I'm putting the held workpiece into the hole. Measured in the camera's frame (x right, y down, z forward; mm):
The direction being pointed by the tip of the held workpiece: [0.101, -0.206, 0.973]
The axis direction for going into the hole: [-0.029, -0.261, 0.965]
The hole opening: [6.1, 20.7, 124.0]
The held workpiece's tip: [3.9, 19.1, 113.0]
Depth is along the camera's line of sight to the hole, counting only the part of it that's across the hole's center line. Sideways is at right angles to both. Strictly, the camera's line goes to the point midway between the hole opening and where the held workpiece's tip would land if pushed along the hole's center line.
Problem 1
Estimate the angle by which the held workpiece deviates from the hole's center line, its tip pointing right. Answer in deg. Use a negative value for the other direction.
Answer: 7
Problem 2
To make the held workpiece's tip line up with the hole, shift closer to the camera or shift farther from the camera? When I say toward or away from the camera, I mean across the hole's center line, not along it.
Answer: Farther
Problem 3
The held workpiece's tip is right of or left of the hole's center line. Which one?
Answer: Left
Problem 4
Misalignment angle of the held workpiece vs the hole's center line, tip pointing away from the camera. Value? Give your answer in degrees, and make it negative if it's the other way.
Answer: 4
